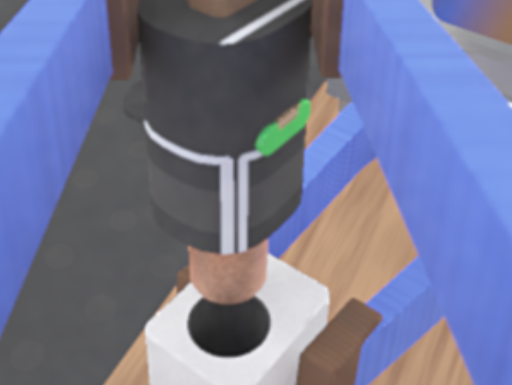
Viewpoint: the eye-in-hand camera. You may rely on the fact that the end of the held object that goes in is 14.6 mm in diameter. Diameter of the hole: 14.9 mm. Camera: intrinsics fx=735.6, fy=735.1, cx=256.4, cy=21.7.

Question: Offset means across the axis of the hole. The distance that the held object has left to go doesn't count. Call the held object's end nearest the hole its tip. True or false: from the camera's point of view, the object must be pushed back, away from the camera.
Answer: False
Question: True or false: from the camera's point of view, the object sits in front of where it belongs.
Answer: False
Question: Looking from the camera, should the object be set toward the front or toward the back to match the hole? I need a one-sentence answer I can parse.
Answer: It should be set toward the front.
